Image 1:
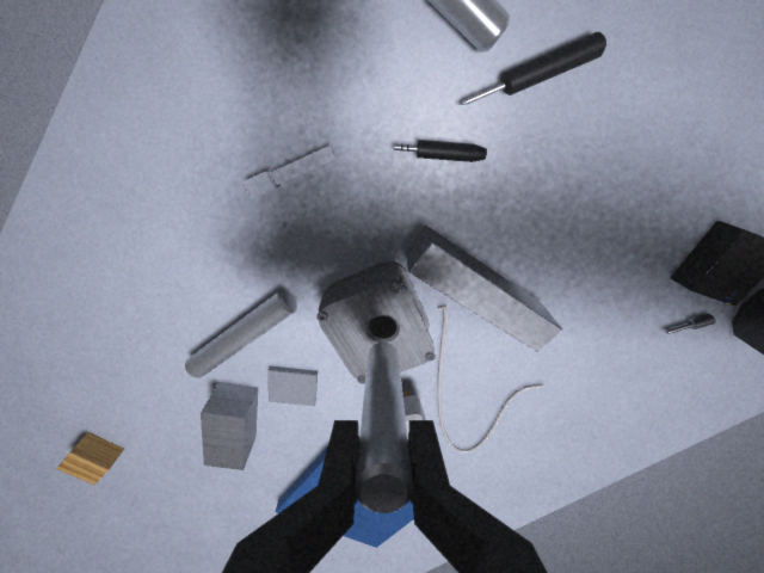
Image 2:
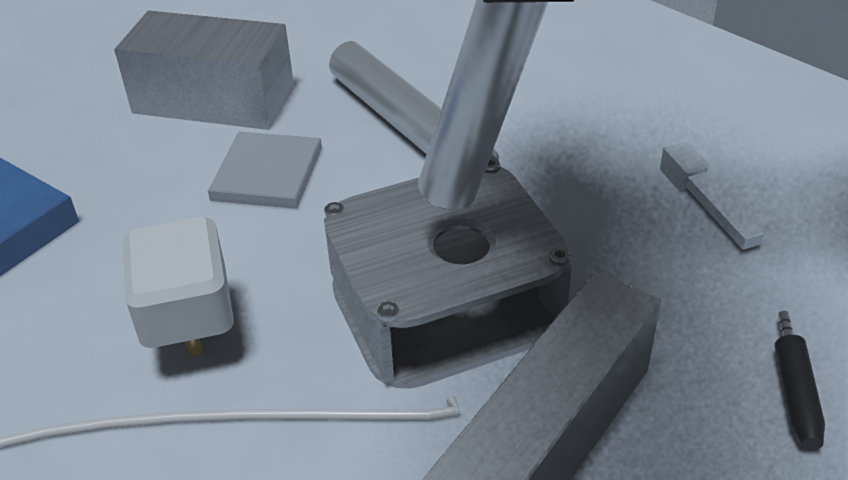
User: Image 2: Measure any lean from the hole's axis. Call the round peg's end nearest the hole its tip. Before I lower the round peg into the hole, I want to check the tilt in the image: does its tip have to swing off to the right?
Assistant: Yes

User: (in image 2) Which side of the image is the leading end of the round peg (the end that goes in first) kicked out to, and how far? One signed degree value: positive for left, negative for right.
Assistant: 16°

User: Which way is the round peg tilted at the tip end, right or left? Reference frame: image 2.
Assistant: Left

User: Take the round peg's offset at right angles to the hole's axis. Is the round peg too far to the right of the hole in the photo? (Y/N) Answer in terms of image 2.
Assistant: N

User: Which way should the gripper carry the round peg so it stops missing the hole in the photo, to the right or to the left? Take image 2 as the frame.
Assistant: It should carry it to the right.

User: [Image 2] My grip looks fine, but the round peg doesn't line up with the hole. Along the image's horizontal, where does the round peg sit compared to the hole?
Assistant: To the left of it.
